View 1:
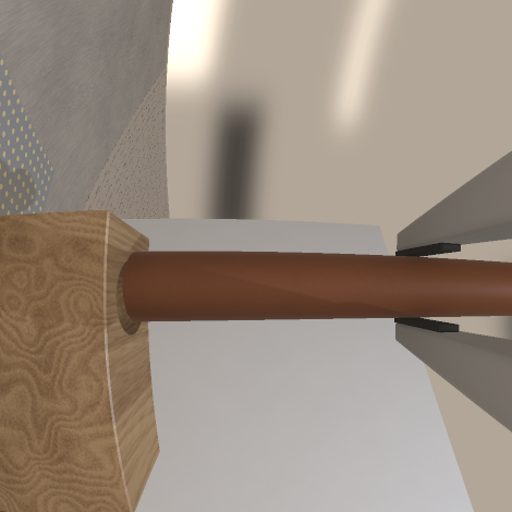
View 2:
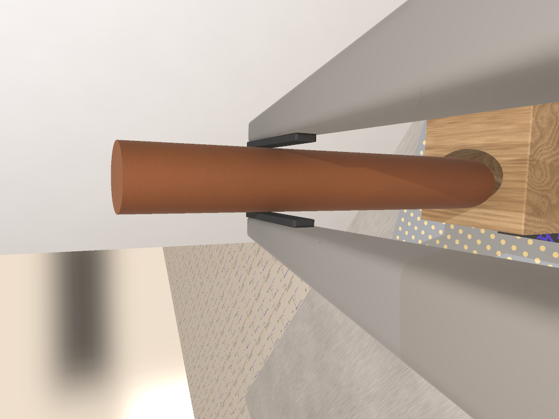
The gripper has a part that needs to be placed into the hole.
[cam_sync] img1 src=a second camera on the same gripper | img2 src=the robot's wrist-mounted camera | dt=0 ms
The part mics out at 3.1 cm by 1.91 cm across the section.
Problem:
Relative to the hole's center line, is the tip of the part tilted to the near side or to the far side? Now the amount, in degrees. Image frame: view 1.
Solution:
0°
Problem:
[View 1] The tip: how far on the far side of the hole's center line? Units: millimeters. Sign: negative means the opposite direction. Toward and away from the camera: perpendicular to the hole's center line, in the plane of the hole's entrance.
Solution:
1.4
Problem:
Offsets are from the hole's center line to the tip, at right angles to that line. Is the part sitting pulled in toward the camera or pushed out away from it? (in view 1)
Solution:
Pushed out away from the camera, 1.4 mm.
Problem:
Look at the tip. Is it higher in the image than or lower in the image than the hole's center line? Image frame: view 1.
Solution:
Higher
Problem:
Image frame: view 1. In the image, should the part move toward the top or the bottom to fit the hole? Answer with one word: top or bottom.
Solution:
bottom
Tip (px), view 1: (136, 286)
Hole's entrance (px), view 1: (132, 297)
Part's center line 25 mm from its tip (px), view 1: (221, 285)
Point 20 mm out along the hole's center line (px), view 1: (199, 296)
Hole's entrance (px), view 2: (465, 175)
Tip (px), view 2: (459, 183)
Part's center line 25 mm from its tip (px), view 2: (408, 182)
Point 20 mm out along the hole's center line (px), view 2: (425, 174)
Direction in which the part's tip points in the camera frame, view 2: [0.90, -0.01, 0.44]
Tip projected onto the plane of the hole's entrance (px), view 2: (461, 183)
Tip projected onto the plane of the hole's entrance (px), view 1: (133, 286)
